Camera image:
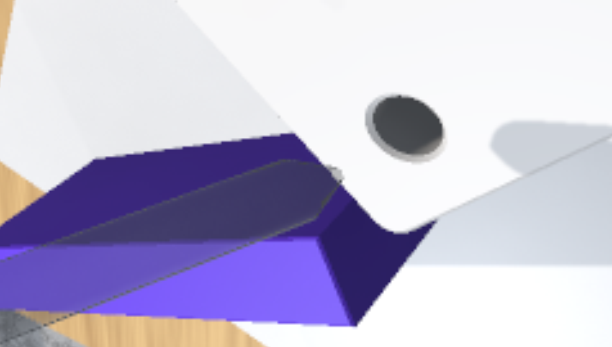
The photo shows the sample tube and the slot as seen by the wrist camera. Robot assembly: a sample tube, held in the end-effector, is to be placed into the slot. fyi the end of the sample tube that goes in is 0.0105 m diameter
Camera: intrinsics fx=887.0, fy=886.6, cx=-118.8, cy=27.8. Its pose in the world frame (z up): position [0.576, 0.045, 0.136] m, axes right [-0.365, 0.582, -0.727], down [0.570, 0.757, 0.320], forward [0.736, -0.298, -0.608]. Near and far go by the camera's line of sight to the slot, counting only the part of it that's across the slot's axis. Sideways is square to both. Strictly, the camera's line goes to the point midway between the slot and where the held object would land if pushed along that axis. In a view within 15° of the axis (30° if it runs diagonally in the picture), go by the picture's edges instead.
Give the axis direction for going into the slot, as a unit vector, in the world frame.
[-0.09, 0.00, -1.00]
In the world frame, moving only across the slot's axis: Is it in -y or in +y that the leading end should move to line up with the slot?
+y
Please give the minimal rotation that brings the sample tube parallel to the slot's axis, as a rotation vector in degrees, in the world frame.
[-15, -6, 1]
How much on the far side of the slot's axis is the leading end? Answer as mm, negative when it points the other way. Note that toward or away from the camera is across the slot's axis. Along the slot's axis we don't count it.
1
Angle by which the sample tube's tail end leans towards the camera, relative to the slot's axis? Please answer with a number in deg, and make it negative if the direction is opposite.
-3
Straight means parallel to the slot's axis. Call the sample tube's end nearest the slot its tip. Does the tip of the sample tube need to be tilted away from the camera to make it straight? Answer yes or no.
yes
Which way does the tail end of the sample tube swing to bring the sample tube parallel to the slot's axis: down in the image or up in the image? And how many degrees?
Down, 16°
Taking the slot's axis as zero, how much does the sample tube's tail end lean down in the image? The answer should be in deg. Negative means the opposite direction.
-16
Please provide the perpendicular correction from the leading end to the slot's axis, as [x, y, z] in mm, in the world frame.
[-1.0, 2.0, 0.1]
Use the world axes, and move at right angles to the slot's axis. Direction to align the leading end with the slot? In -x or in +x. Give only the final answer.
-x
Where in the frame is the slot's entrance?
(404, 128)
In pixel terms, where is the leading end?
(336, 174)
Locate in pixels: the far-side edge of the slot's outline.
(385, 146)
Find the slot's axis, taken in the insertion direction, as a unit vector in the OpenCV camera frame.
[0.76, -0.37, 0.54]
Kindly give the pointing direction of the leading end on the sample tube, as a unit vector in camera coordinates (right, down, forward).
[0.91, -0.22, 0.36]
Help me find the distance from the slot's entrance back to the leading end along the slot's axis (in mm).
21 mm
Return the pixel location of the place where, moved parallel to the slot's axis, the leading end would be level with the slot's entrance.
(392, 121)
